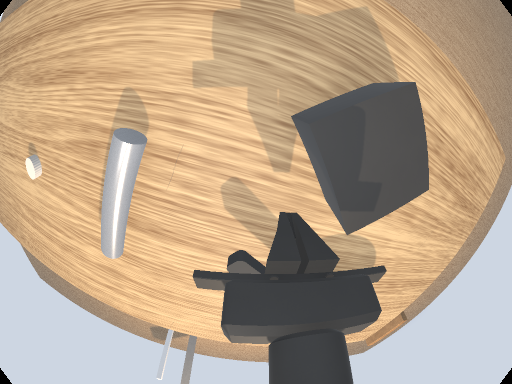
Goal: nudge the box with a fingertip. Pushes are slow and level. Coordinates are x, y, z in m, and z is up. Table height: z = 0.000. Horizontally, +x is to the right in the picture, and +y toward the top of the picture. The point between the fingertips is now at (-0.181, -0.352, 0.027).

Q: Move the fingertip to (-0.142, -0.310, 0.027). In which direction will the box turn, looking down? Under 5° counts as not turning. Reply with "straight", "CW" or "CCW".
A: straight

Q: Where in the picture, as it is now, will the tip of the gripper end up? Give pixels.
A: (337, 171)

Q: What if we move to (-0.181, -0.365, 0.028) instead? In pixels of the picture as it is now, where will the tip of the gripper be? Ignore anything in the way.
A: (286, 228)

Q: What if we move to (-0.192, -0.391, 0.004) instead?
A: (270, 234)

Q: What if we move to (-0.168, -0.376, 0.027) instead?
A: (298, 237)

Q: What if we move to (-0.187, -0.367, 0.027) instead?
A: (278, 229)

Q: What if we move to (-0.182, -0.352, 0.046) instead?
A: (288, 230)

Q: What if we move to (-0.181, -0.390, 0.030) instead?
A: (283, 250)

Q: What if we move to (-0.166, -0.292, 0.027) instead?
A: (311, 147)
